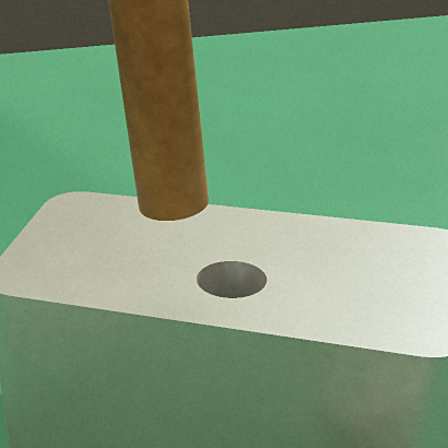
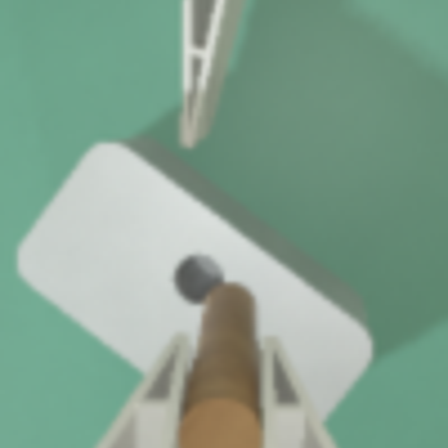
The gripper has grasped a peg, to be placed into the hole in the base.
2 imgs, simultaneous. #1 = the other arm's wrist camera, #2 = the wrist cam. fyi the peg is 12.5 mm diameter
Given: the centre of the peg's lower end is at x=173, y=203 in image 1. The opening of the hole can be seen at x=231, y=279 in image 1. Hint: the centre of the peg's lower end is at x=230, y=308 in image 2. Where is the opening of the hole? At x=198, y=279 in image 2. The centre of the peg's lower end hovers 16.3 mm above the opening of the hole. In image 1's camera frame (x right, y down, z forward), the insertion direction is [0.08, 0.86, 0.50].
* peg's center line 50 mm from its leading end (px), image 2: x=225, y=379
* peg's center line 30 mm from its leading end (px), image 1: x=153, y=41
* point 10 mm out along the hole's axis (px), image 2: x=193, y=287
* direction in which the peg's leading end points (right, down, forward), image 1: [0.17, 0.85, 0.50]
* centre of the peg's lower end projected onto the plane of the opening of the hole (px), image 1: x=175, y=280
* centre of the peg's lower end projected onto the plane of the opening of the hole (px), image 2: x=237, y=293
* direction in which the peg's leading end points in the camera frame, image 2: [0.02, -0.07, 1.00]
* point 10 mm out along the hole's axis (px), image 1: x=231, y=232

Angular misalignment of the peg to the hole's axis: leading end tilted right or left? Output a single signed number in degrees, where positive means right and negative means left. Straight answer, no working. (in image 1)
5.0

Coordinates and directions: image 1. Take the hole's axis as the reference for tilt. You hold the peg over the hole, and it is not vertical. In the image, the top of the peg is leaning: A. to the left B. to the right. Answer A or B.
A

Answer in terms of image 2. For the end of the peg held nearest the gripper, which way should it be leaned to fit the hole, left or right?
left
